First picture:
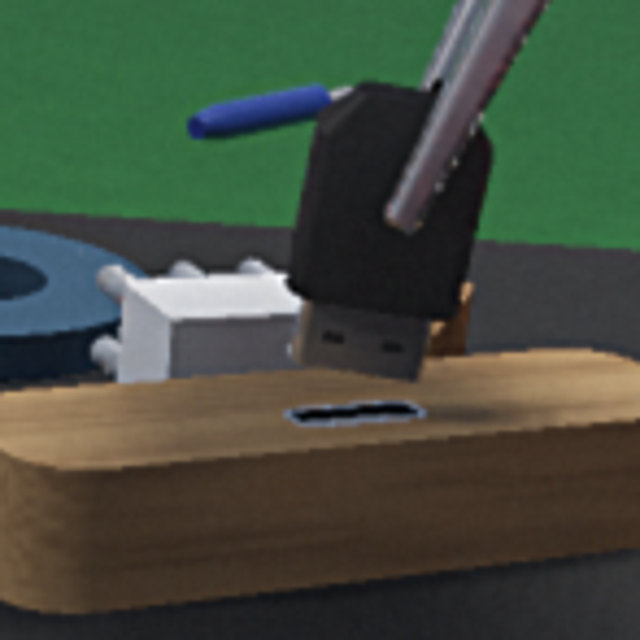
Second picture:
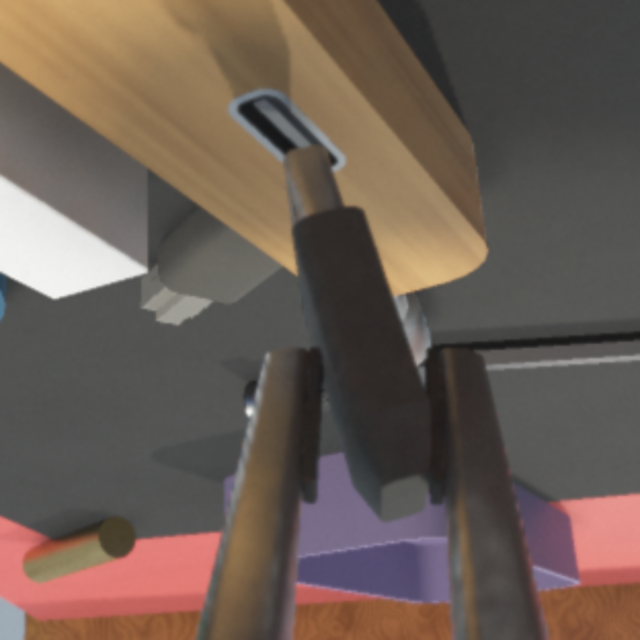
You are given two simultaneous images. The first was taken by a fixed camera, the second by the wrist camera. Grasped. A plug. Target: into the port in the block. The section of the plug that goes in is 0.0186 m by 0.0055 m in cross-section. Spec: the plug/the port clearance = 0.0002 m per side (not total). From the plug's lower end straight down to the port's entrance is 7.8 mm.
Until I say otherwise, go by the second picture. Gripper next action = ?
Swing the plug's tail end 11 deg left and 5 deg to the far side, pivoting on its leading end. Roll it 26 deg counterclockwise, as seen from its tail end. Move the plug 1.8 mm left and 0.8 mm to the near side. Then push it straight in.
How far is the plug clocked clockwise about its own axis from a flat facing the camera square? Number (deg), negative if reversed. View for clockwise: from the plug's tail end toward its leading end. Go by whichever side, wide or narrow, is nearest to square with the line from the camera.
7
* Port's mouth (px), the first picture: (355, 413)
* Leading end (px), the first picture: (355, 364)
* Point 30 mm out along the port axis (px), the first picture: (376, 209)
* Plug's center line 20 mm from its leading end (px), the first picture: (383, 239)
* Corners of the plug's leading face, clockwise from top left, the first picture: (289, 344), (420, 365), (421, 384), (289, 363)
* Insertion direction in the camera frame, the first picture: [-0.12, 0.95, 0.28]
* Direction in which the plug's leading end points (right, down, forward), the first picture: [-0.23, 0.86, 0.45]
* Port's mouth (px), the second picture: (290, 136)
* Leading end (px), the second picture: (308, 192)
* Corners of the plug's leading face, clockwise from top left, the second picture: (281, 150), (325, 140), (331, 227), (292, 237)
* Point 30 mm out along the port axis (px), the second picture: (303, 354)
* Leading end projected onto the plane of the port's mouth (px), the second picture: (304, 139)
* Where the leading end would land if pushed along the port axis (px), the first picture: (350, 417)
